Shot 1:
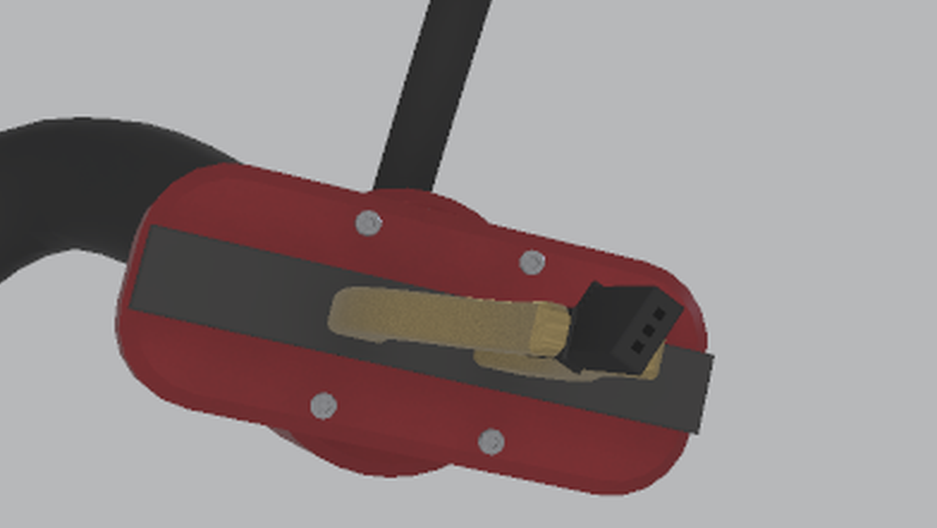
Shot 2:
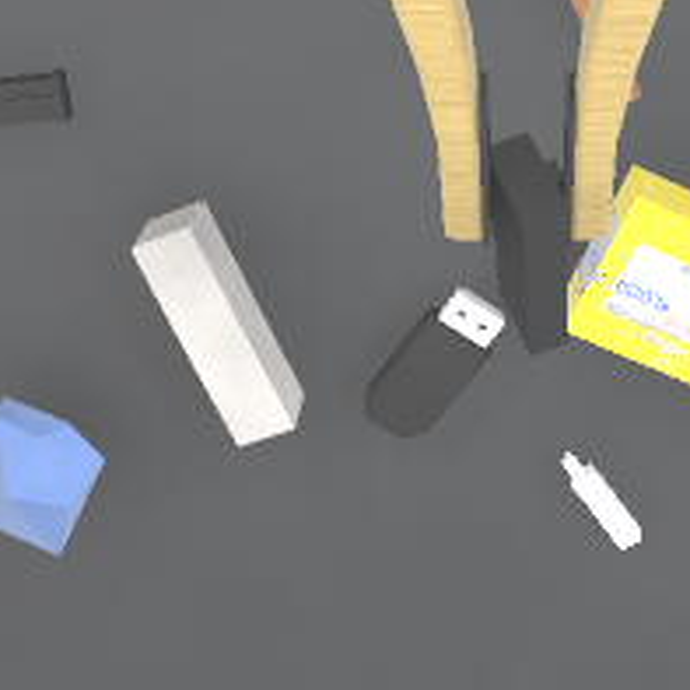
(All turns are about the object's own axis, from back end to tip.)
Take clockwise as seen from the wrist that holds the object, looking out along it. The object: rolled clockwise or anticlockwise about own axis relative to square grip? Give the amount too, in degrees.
Anticlockwise, 22.4°

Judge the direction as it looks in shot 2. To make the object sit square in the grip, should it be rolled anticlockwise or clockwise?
Clockwise
